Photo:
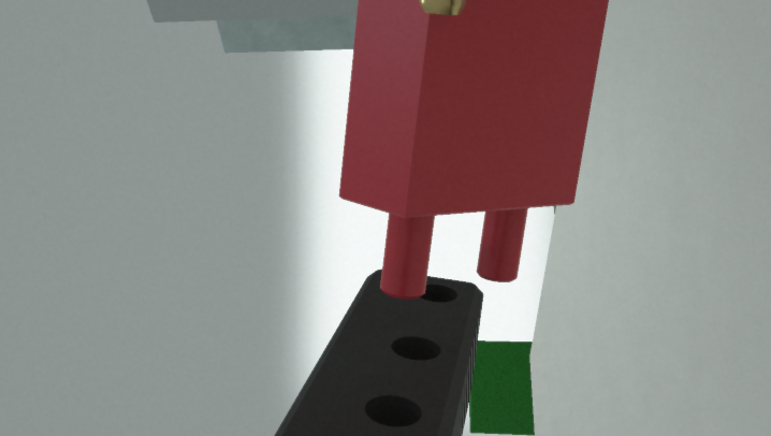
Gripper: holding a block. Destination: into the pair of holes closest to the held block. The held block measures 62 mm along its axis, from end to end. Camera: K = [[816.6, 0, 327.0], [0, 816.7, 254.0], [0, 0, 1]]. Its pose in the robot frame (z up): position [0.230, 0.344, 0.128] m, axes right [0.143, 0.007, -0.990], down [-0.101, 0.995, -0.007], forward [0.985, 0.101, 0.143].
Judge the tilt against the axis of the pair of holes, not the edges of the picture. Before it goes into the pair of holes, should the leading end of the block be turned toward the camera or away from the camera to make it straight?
away
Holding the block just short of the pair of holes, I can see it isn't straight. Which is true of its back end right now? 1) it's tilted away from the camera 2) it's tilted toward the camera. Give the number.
1
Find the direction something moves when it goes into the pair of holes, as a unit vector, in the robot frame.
[0.27, 0.96, 0.10]
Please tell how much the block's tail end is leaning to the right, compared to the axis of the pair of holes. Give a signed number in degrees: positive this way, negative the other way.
+1
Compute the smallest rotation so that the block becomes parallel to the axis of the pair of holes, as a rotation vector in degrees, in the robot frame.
[-1, 1, -8]
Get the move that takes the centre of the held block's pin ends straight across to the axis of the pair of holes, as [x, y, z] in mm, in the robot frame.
[6.5, -2.2, 3.4]
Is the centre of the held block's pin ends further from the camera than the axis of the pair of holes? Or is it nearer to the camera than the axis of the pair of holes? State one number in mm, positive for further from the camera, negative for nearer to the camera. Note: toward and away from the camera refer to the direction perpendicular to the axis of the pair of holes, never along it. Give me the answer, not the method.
-6.8
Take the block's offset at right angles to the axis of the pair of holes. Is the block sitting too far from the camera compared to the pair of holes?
No
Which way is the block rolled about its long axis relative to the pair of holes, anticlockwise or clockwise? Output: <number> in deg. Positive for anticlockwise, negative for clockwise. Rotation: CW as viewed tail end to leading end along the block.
-36
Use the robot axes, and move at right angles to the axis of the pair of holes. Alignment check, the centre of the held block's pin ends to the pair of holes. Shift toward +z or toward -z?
+z
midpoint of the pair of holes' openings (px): (426, 318)
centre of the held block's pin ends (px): (451, 284)
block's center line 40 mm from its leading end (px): (485, 39)
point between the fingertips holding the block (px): (491, 2)
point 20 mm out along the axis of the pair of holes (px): (437, 213)
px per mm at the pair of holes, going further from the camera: 2.4
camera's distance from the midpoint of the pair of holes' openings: 14.9 cm
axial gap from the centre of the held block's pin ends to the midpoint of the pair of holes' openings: 10.0 mm
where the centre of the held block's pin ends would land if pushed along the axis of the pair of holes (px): (445, 338)
